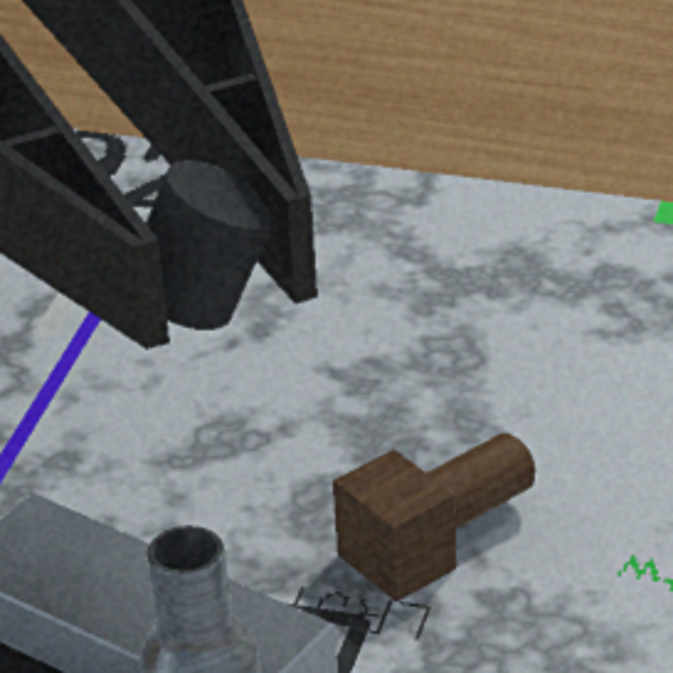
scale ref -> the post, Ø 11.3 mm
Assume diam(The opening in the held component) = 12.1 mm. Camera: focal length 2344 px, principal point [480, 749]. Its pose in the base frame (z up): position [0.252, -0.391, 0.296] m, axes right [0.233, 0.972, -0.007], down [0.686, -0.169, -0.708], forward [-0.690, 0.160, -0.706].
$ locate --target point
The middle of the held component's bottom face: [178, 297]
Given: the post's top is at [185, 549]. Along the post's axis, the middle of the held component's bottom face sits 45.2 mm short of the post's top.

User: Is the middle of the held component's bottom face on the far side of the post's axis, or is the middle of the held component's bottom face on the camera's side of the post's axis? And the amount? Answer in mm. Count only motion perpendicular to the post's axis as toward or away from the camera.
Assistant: Camera's side, 3.3 mm

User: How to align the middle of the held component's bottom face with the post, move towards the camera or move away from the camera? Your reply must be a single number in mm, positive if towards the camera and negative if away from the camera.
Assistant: -3.3

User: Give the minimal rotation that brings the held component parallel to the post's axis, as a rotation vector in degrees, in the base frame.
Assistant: [26, 0, 0]

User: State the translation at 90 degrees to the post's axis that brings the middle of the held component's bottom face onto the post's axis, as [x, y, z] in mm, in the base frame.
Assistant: [-3.5, -2.9, 0.0]

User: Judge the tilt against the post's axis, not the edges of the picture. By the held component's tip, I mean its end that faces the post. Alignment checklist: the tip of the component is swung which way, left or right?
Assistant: left

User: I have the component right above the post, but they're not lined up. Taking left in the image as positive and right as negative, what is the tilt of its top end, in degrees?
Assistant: -26°

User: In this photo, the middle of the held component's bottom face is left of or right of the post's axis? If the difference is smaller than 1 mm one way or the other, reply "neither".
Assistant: Right

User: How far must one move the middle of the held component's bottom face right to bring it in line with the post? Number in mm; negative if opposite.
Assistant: -3.1

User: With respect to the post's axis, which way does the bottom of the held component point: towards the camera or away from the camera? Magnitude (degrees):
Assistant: Towards, 2°

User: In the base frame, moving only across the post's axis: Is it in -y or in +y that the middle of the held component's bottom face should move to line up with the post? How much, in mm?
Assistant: -y, 2.9 mm

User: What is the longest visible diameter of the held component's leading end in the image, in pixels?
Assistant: 116 px

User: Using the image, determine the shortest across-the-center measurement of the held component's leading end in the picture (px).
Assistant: 53 px

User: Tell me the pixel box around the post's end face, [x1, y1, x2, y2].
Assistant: [146, 524, 224, 574]

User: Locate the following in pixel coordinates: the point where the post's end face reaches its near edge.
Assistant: [188, 574]

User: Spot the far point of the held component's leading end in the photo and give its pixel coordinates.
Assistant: [173, 267]

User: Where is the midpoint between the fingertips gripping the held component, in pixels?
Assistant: [228, 272]

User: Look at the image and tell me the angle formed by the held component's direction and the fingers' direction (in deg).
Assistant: 96°

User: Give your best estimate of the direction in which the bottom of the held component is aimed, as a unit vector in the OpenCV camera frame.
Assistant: [-0.42, 0.71, 0.56]

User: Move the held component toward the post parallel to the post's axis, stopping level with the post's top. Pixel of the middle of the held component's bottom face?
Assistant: [208, 561]

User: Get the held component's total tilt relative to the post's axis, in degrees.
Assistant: 26°
